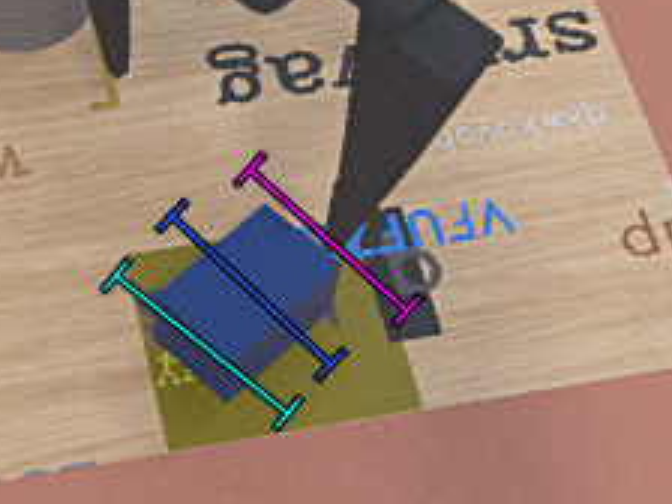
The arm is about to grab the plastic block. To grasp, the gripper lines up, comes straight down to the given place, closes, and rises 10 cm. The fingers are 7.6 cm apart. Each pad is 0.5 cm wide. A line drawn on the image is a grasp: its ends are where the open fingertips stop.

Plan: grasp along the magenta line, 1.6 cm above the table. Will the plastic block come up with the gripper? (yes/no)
no
